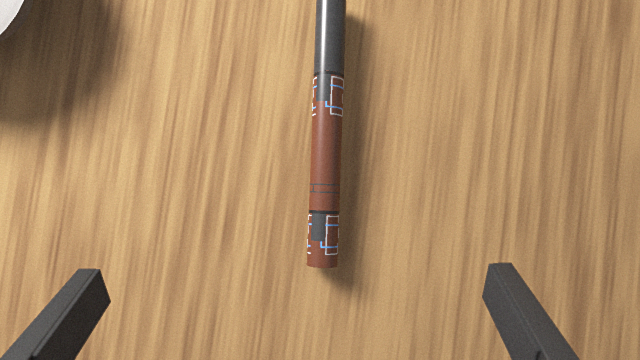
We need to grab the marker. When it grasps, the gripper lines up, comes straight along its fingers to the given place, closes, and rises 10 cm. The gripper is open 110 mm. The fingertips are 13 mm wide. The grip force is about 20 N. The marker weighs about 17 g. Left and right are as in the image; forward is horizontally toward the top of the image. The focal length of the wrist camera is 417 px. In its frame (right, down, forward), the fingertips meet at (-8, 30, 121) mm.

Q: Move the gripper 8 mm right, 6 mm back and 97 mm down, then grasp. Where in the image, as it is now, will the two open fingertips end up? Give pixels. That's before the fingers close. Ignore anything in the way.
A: (218, 257) and (429, 254)

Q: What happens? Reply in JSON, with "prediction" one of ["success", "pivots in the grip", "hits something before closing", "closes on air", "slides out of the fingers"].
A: {"prediction": "success"}
